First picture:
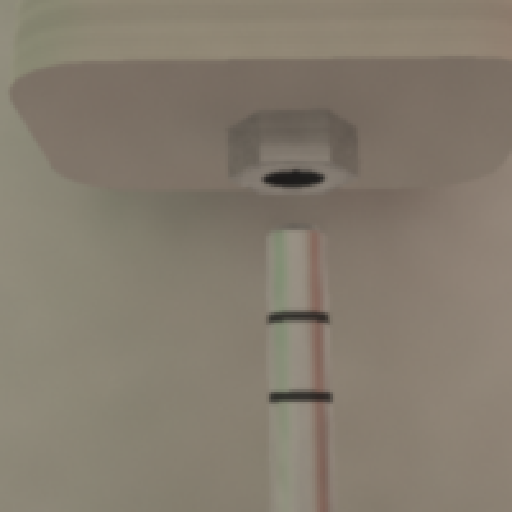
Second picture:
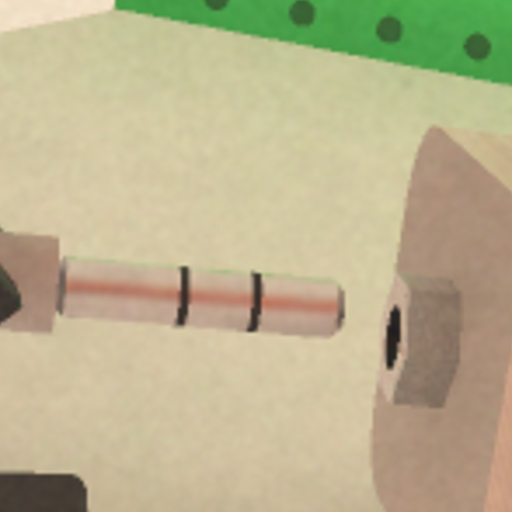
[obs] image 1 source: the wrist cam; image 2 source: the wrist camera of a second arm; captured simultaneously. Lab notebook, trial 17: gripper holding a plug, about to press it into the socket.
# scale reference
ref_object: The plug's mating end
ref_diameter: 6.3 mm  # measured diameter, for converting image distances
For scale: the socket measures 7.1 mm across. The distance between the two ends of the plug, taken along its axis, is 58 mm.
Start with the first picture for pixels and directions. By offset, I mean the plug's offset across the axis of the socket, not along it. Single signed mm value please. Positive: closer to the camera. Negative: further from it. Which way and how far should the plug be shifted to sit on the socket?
-2
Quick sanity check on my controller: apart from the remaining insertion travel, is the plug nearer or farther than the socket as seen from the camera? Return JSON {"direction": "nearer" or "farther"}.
{"direction": "nearer"}
